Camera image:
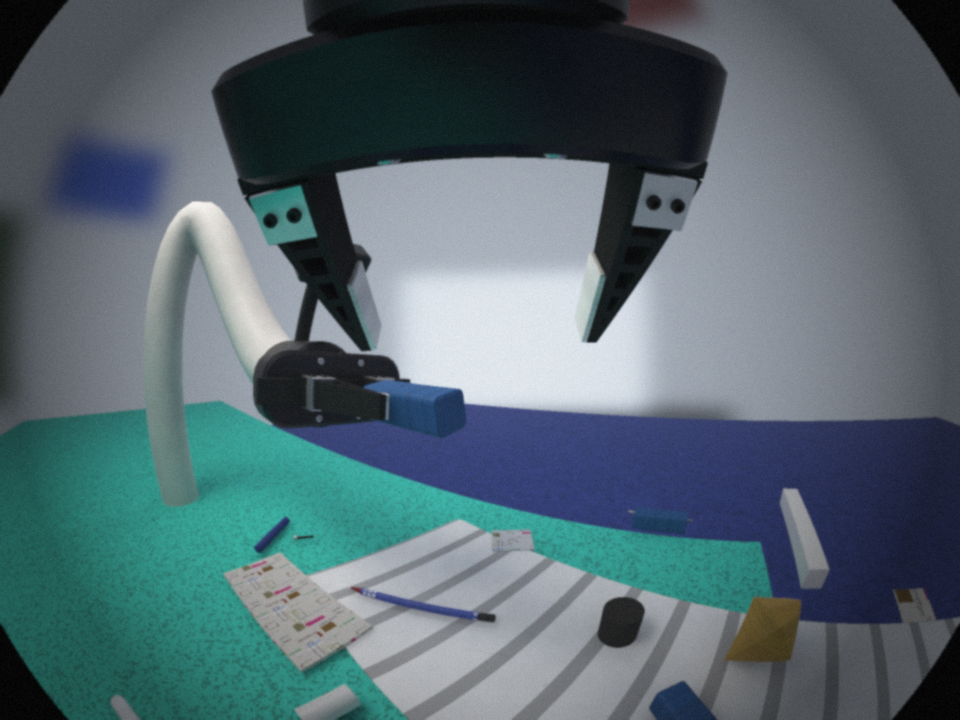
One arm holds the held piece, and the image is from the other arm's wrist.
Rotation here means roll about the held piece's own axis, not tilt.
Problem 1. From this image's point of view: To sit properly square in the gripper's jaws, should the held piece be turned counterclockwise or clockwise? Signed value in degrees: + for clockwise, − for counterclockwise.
13.1
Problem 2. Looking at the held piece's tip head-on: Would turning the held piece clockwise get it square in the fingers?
yes
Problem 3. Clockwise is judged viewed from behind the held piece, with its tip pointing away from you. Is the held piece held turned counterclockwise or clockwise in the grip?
clockwise
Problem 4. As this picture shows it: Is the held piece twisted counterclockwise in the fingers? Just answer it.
yes
